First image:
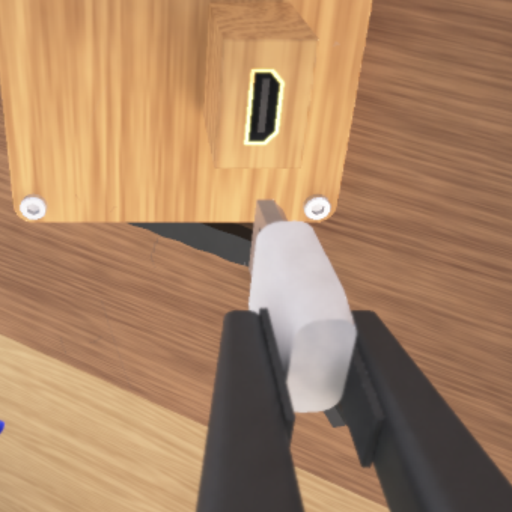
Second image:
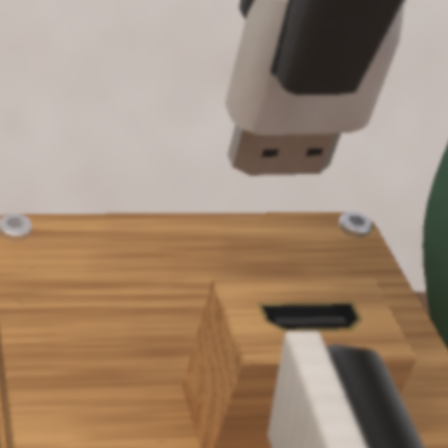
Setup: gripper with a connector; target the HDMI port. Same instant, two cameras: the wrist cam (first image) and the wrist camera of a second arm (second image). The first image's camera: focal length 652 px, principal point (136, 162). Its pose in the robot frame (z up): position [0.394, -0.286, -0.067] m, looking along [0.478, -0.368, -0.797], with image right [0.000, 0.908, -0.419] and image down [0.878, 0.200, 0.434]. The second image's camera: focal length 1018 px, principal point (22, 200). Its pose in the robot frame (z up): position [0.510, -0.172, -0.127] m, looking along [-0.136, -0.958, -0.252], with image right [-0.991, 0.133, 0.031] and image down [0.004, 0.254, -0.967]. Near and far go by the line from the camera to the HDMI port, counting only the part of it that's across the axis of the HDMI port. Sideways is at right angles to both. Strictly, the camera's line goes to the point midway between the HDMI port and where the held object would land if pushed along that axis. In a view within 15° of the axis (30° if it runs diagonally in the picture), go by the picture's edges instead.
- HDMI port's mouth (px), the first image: (264, 107)
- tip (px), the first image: (265, 234)
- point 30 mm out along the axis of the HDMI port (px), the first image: (298, 187)
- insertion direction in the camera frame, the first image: [0.00, -0.48, 0.88]
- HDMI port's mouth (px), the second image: (311, 316)
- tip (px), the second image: (280, 165)
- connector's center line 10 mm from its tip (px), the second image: (297, 108)
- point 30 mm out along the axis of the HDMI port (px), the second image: (370, 161)
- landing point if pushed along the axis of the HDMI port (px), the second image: (238, 302)
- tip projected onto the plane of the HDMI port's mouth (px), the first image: (242, 157)

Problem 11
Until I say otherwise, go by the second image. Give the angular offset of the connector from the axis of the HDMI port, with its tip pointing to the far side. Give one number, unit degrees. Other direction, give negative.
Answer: 4

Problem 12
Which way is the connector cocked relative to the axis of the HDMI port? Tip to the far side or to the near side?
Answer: far side
